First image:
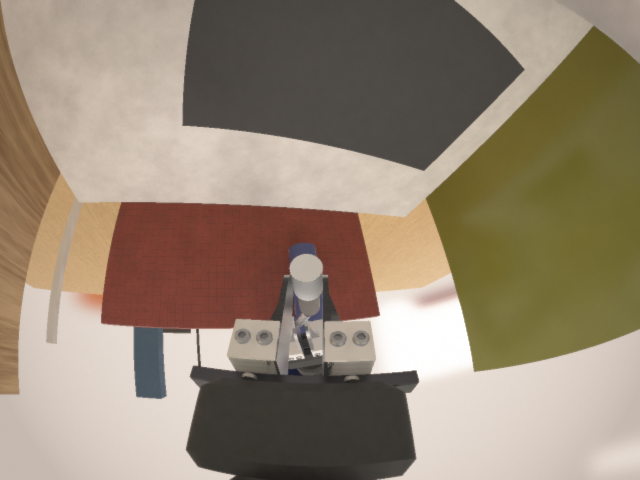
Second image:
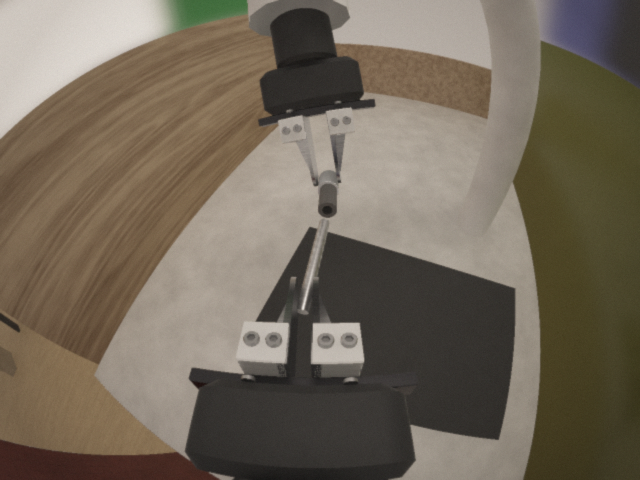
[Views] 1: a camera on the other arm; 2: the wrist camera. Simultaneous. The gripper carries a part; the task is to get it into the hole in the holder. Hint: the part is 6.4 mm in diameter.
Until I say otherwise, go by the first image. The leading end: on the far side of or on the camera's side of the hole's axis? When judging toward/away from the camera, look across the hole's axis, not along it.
far side

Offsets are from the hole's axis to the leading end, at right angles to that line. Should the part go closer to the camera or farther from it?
Closer

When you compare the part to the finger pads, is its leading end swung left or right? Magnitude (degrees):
11° right

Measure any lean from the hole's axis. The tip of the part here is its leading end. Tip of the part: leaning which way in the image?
Right

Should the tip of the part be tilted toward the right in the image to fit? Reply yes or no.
no

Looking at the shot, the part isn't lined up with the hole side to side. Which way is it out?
Left

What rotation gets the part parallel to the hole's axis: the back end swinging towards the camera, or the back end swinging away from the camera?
towards
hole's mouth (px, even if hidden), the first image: (309, 306)
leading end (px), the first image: (308, 312)
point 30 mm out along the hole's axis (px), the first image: (311, 322)
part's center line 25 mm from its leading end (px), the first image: (303, 318)
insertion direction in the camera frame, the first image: [0.00, -0.60, -0.80]
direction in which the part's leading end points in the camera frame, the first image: [0.19, -0.43, -0.89]
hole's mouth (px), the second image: (327, 210)
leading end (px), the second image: (324, 222)
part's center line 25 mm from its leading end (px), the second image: (316, 255)
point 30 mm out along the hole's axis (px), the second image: (326, 239)
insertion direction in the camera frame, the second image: [0.05, -0.65, 0.76]
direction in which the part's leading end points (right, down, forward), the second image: [0.19, -0.79, 0.59]
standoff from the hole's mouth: 11.8 mm
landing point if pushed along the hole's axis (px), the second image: (325, 211)
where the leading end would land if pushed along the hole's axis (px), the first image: (307, 305)
